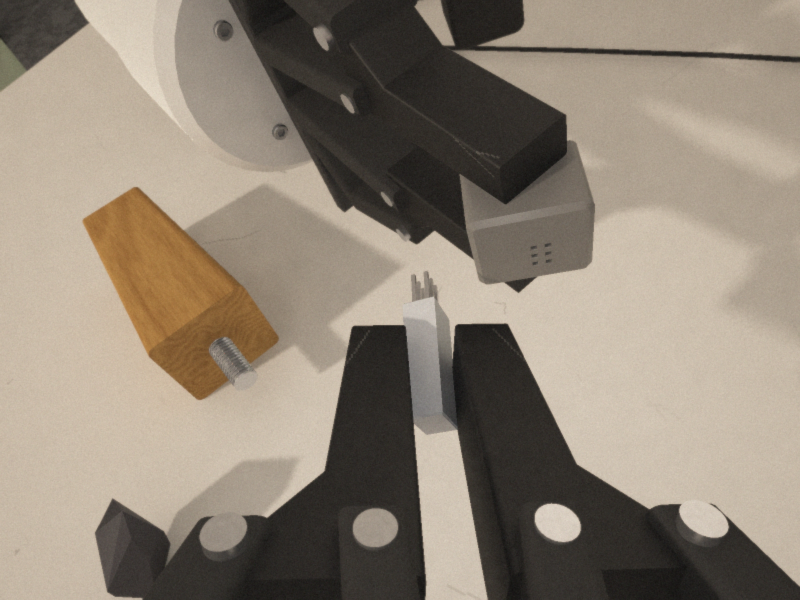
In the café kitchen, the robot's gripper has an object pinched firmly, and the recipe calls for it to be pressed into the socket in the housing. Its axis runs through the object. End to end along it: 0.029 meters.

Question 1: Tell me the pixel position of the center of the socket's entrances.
[541, 255]
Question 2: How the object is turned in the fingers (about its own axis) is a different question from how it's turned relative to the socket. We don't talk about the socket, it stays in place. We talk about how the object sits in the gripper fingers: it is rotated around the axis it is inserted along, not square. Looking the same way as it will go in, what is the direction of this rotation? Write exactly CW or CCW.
CCW
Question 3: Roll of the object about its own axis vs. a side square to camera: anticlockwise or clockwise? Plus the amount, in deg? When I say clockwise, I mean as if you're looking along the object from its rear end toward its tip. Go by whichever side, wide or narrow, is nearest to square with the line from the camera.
anticlockwise, 18°
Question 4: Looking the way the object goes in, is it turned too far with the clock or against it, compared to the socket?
Against it
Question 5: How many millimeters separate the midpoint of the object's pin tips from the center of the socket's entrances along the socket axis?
2.0 mm
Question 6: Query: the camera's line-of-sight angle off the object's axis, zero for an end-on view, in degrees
55°
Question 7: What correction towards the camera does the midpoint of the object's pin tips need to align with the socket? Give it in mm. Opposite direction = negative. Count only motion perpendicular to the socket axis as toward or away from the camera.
0.1
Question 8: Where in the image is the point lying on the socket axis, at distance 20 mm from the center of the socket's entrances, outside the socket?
[561, 348]
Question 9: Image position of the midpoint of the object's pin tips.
[424, 280]
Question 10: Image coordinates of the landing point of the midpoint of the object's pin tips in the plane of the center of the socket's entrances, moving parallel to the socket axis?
[423, 272]
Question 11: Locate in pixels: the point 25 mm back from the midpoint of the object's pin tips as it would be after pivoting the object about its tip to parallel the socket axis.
[432, 402]
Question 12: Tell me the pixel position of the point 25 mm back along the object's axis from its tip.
[432, 402]
